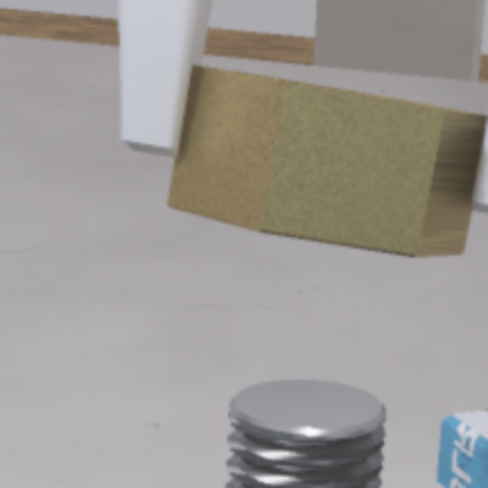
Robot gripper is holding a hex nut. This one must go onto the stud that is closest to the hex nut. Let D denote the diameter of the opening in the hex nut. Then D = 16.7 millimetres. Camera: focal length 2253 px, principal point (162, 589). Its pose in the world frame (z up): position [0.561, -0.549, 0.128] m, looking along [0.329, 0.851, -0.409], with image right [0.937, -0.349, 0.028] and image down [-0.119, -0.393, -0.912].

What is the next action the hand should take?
Swing the hex nut's rear end 7° left and 11° to the near side, pivoting on its leading end. Shift the hex nut 0.0052 m to the near side. Then guide it straight on.
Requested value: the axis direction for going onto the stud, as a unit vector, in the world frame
[0.00, 0.00, -1.00]
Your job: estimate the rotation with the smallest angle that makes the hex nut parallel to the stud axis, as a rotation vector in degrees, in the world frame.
[7, -11, 0]
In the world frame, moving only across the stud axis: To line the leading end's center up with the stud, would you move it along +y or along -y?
-y
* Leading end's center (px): (316, 231)
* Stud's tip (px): (308, 403)
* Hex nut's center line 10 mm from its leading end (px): (335, 128)
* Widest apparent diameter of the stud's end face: 148 px
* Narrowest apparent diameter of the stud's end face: 49 px
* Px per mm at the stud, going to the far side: 3.4
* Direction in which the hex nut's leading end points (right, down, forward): [-0.17, 0.96, 0.23]
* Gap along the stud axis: 0.0158 m
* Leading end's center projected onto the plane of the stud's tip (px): (307, 386)
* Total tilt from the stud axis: 13°
